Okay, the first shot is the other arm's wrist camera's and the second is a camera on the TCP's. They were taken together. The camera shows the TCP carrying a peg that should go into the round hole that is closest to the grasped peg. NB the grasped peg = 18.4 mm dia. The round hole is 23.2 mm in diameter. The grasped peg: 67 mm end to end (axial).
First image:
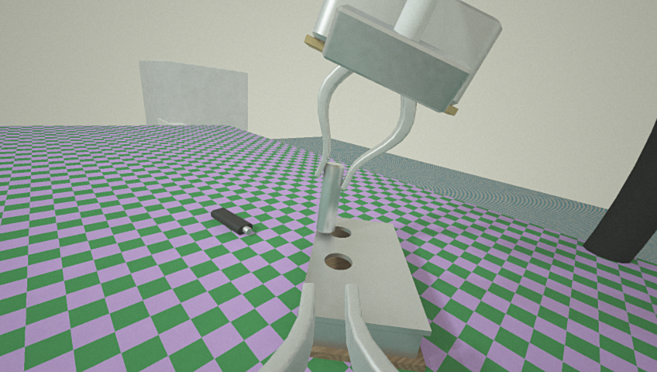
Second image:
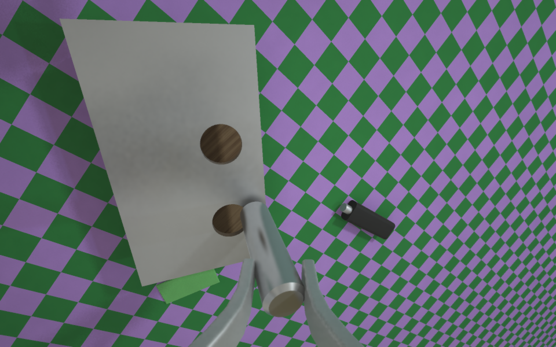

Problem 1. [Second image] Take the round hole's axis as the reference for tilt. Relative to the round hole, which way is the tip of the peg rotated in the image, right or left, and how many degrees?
Right, 3 degrees
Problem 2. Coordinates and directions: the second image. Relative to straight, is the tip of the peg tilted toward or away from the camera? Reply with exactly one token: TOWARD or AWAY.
TOWARD
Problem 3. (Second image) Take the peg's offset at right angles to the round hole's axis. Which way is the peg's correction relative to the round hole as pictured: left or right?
Left
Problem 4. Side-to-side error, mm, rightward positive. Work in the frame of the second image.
15.2 mm
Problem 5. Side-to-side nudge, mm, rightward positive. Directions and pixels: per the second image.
-15.2 mm
